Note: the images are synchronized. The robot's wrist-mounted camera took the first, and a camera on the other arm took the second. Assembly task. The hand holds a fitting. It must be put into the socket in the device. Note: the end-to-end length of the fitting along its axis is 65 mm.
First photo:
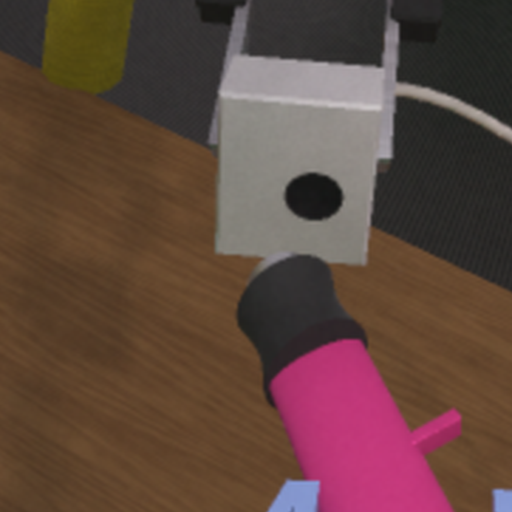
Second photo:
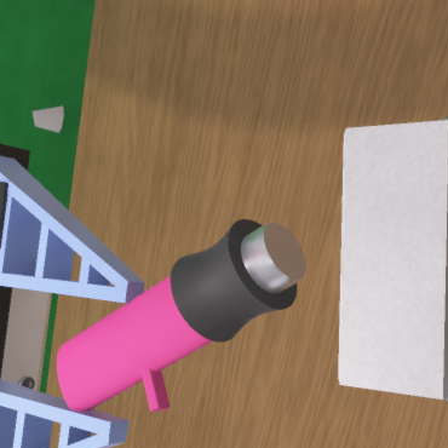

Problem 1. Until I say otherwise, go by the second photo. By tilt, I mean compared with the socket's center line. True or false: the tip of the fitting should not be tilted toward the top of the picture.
True
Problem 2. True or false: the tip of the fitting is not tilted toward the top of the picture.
False
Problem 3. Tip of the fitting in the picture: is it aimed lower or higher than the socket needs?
higher
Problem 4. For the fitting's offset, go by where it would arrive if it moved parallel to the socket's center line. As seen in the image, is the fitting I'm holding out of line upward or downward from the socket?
upward
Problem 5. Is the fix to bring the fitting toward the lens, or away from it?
Away from the lens, 2.7 mm.
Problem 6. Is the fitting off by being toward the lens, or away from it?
Toward the lens, 2.7 mm.
